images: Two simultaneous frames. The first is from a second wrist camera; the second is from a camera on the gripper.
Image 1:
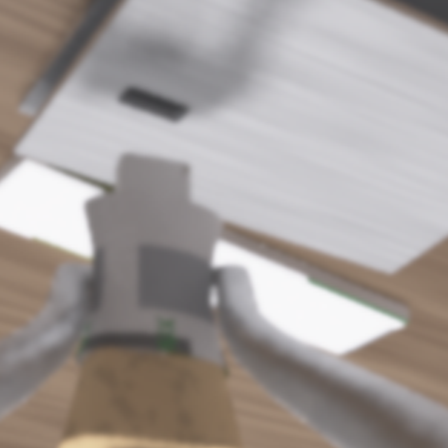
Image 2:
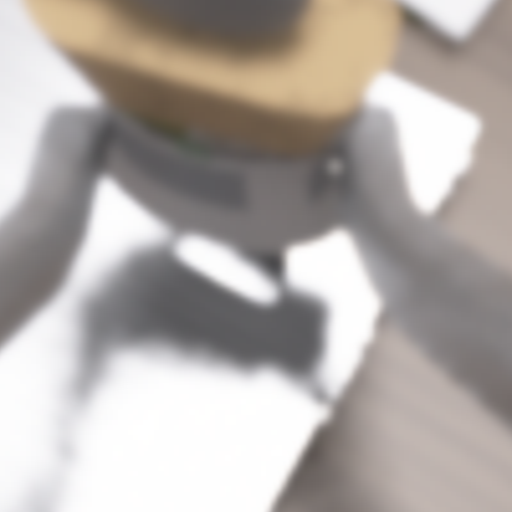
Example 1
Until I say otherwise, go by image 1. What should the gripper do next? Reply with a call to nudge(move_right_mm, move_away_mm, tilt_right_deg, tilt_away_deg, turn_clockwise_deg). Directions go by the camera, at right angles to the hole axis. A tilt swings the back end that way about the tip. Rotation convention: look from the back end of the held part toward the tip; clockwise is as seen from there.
nudge(0.1, 0.1, 0, 0, 13)
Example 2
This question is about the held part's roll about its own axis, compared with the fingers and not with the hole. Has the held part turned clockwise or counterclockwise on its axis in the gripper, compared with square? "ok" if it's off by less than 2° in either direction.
Clockwise
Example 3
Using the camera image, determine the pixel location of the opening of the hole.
[154, 104]
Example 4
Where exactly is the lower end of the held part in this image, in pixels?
[153, 165]
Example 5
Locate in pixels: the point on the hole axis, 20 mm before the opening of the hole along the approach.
[153, 211]
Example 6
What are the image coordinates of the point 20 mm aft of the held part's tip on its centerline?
[153, 281]
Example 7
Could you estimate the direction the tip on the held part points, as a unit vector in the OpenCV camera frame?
[-0.01, -0.84, 0.54]
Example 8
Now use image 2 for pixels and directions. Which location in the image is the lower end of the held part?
[228, 215]
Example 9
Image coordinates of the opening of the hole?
[230, 251]
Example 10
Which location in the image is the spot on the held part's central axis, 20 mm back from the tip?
[220, 137]
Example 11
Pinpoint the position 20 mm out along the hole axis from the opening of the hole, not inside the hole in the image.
[224, 184]
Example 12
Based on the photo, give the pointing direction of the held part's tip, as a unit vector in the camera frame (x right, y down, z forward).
[0.01, 0.35, 0.94]
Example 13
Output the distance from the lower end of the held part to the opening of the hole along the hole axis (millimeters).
12
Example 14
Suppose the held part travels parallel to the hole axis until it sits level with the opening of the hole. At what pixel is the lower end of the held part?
[231, 252]
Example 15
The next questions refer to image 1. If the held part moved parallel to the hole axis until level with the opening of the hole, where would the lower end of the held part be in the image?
[153, 104]
